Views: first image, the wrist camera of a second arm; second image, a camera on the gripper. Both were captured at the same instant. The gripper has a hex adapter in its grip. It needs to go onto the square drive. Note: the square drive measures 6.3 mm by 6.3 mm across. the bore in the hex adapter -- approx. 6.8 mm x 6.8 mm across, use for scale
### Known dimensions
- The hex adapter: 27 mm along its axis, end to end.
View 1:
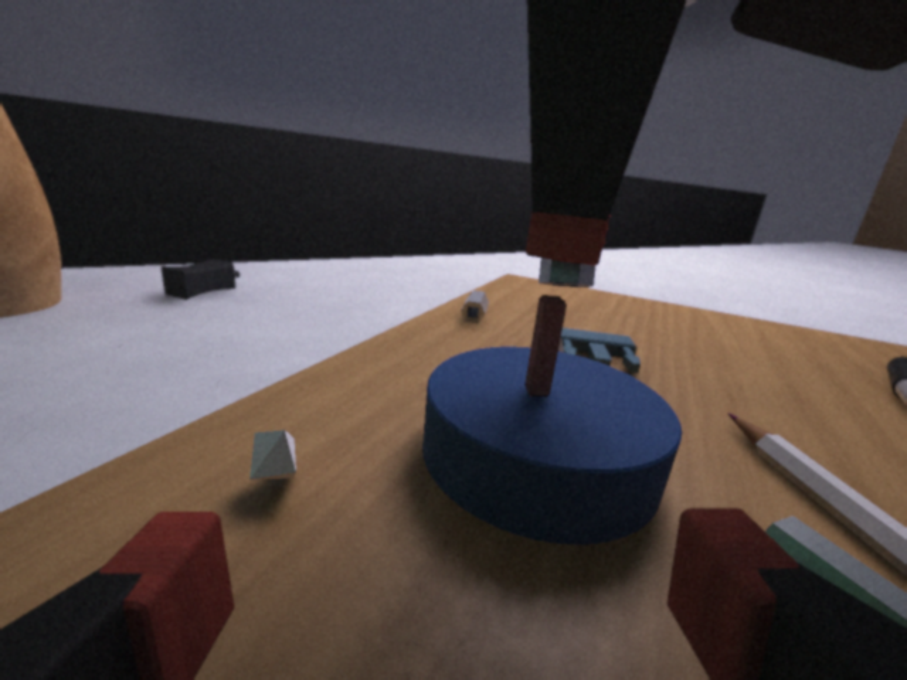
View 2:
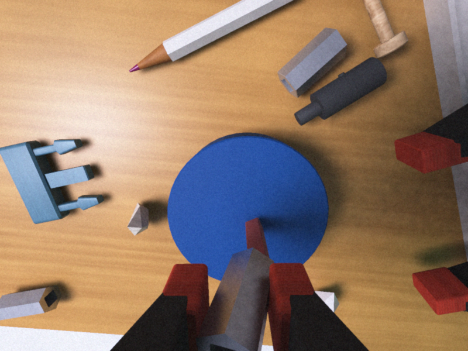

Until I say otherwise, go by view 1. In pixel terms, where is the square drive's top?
[553, 297]
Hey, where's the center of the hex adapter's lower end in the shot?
[565, 285]
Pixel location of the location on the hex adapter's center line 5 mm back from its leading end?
[567, 266]
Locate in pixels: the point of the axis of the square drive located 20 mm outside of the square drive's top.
[566, 221]
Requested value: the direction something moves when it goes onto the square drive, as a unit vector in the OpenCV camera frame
[-0.09, 0.93, 0.36]
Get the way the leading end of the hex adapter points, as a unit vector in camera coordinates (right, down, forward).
[-0.09, 0.99, 0.07]
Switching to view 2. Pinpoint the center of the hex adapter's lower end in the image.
[253, 266]
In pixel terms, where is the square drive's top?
[260, 266]
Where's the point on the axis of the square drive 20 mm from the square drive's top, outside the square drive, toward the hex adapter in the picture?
[267, 319]
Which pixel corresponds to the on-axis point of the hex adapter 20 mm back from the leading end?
[235, 327]
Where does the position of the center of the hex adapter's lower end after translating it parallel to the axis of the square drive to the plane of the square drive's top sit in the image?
[252, 260]
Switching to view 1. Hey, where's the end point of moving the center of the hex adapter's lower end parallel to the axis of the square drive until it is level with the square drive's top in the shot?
[563, 296]
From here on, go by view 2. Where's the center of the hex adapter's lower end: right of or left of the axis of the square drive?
Left
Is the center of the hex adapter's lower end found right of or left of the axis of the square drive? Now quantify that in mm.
Left, 2 mm
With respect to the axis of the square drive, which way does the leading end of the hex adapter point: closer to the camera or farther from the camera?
Closer
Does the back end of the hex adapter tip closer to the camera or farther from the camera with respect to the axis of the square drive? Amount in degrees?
Farther, 4 degrees
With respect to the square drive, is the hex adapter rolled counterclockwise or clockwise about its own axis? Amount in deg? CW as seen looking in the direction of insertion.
Clockwise, 23 degrees
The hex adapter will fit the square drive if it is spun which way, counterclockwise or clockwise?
counterclockwise
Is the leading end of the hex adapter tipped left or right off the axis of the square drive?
Right
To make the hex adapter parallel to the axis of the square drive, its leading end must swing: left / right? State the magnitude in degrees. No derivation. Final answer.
Left, 16 degrees
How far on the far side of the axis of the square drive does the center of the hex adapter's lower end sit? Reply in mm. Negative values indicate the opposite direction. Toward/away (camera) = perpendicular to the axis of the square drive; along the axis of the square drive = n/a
-3
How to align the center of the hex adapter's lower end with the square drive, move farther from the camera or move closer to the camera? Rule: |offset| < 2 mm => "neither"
Farther
